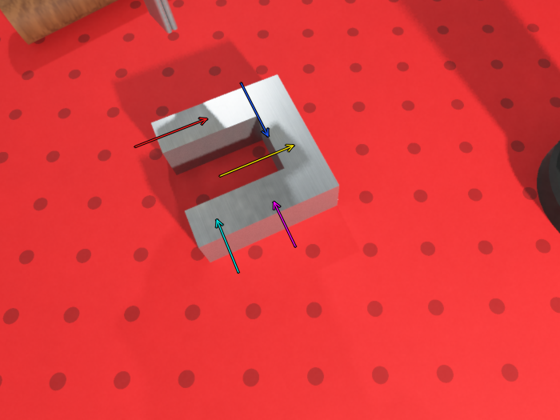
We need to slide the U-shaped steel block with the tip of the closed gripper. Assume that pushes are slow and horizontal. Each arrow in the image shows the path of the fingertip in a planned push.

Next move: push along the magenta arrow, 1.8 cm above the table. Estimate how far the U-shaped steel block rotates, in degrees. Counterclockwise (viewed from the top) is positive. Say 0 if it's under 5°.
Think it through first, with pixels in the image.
The push goes from (295, 246) to (274, 202).
In the image, it goes mostly up.
The center of mass is at (254, 160).
The push's line passes through the center of mass.
Pushing up, through the center of mass, slides it with almost no turn.
Answer: 0
